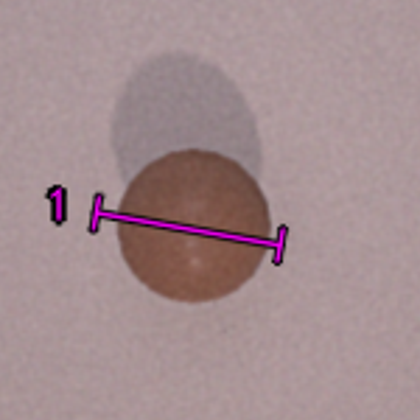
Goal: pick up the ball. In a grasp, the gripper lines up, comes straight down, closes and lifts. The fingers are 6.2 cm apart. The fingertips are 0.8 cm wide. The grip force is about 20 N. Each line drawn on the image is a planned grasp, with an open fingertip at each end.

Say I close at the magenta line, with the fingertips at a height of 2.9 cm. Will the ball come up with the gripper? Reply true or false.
true
